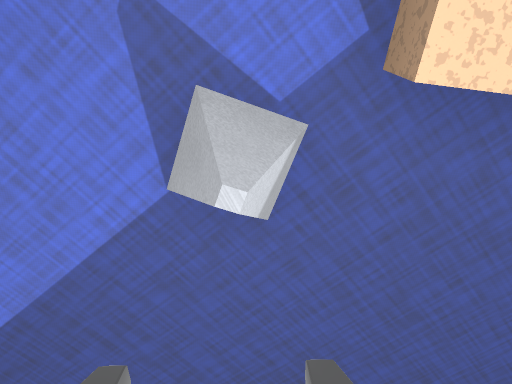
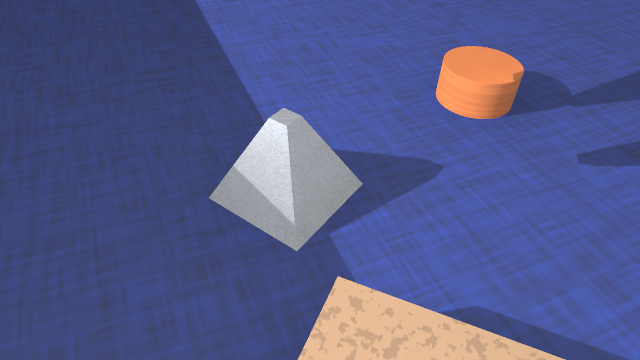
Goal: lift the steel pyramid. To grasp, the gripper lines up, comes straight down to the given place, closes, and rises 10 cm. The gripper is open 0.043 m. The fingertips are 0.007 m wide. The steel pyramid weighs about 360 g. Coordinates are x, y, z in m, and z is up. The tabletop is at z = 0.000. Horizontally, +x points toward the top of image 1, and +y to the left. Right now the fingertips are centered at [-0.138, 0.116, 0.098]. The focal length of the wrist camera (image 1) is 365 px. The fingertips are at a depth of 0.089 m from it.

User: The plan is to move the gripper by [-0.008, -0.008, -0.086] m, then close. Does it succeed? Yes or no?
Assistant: No

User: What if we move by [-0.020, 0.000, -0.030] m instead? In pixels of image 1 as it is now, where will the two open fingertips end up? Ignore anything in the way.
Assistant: [163, 337] and [289, 333]

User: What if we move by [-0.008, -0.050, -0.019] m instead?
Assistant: [317, 334] and [459, 330]
